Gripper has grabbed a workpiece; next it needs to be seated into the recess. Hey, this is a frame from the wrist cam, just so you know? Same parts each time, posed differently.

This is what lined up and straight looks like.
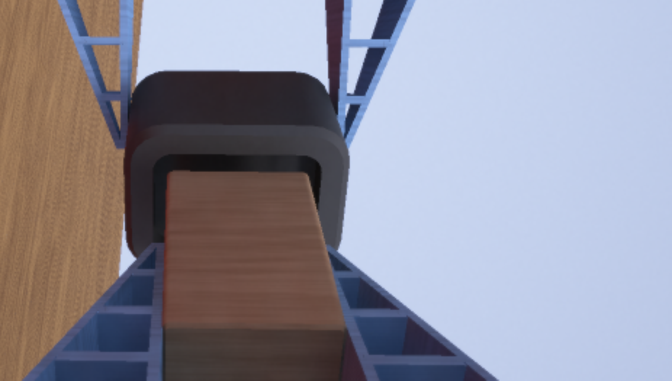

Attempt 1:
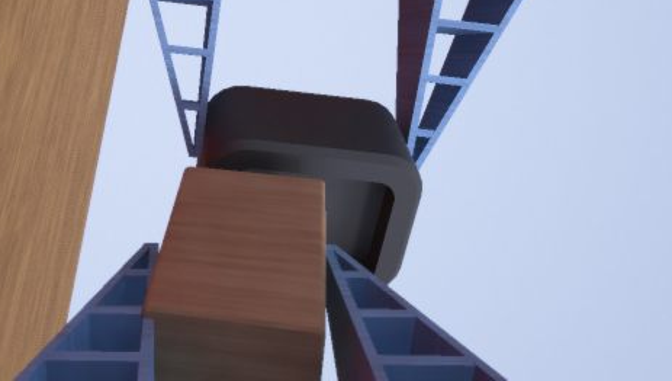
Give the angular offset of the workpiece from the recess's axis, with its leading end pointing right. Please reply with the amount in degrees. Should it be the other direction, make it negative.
8
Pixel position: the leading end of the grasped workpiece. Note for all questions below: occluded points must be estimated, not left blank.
x=251, y=214
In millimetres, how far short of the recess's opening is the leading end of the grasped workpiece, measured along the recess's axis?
4.0 mm
